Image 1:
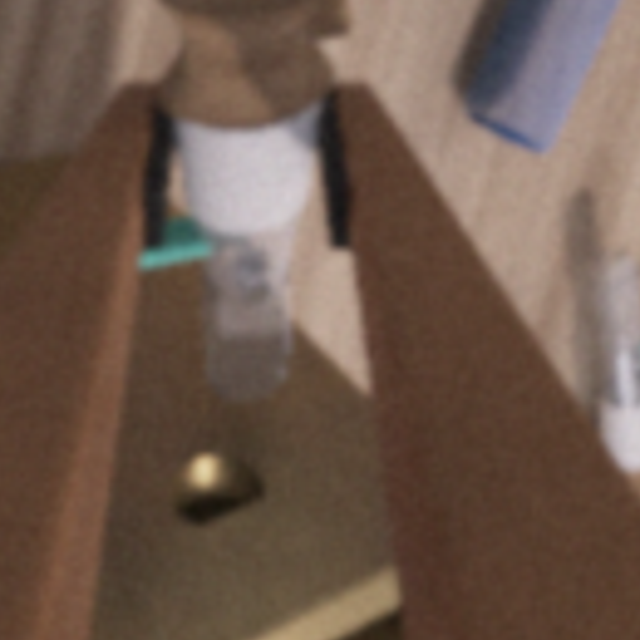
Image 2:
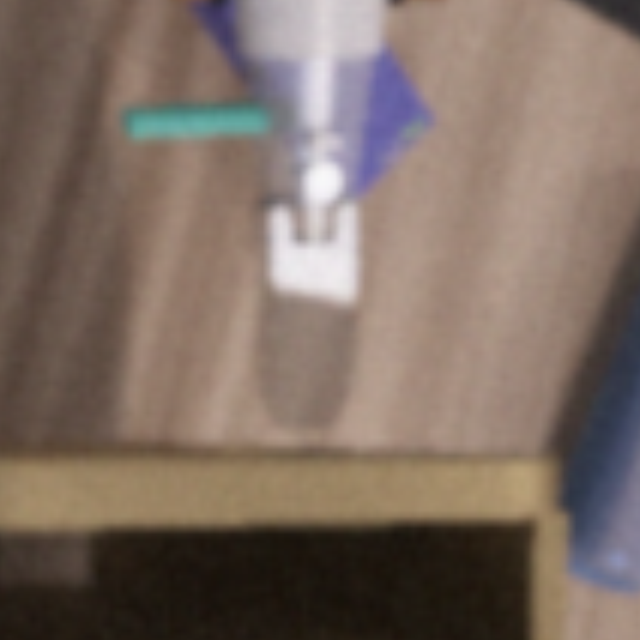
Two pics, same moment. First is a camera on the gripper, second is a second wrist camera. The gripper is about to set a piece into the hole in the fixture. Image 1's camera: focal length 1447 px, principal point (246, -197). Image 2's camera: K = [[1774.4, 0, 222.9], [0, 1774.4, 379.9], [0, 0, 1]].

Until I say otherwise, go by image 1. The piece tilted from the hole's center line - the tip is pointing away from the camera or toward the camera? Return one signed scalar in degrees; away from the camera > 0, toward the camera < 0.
20

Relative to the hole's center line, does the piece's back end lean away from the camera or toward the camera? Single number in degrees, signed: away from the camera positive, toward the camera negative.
-20

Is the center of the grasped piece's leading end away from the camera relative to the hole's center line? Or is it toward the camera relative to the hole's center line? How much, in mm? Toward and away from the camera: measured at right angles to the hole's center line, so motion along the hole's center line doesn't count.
away, 12.1 mm

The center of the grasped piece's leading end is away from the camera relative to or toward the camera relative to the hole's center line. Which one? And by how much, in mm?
away, 12.1 mm

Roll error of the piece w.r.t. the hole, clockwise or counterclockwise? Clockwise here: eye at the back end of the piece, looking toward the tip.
clockwise

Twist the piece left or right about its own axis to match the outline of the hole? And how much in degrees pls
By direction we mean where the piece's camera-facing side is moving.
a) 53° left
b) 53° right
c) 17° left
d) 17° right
d
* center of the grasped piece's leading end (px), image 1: (246, 385)
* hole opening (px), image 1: (217, 492)
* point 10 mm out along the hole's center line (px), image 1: (218, 401)
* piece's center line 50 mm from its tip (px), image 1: (246, 26)
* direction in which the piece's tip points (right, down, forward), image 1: [0.00, 0.80, 0.60]
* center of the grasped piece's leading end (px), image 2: (303, 424)
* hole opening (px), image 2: (275, 451)
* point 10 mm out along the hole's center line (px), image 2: (277, 317)
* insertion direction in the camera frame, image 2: [-0.01, 1.00, -0.02]
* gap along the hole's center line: 2.1 mm
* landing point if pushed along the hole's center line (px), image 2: (303, 449)
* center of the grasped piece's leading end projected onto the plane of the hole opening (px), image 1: (246, 402)

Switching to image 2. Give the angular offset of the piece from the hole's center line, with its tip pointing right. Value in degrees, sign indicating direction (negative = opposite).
0
